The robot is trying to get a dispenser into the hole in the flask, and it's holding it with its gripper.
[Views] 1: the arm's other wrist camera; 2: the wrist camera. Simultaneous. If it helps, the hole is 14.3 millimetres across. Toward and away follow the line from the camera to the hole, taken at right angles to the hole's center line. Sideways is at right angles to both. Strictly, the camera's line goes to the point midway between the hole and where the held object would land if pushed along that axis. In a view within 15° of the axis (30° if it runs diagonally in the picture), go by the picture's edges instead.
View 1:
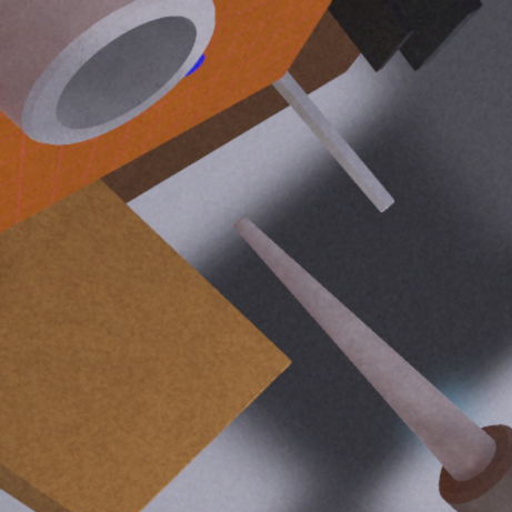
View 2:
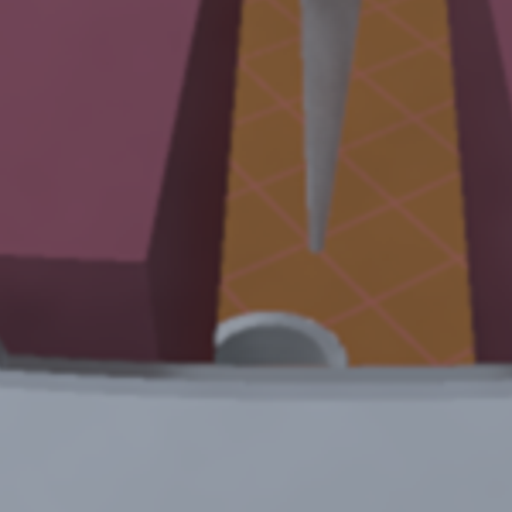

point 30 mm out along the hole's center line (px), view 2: (259, 178)

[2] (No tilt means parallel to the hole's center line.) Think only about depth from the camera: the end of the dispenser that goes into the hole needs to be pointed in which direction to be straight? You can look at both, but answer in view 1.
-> Away from the camera

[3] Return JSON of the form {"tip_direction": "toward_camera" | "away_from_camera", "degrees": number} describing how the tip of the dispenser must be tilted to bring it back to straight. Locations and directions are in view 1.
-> {"tip_direction": "away_from_camera", "degrees": 9}
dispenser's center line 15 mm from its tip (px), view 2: (322, 141)
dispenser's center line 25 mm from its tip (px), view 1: (390, 374)
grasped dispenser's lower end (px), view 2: (316, 248)
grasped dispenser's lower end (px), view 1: (238, 221)
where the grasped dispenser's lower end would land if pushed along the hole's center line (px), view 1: (136, 116)

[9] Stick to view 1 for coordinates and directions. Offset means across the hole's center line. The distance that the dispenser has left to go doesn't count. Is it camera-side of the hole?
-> No.

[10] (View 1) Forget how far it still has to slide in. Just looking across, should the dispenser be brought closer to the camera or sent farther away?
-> closer
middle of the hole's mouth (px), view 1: (130, 74)
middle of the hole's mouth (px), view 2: (268, 365)
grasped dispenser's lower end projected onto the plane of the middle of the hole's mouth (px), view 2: (317, 324)
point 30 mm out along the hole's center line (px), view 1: (372, 330)
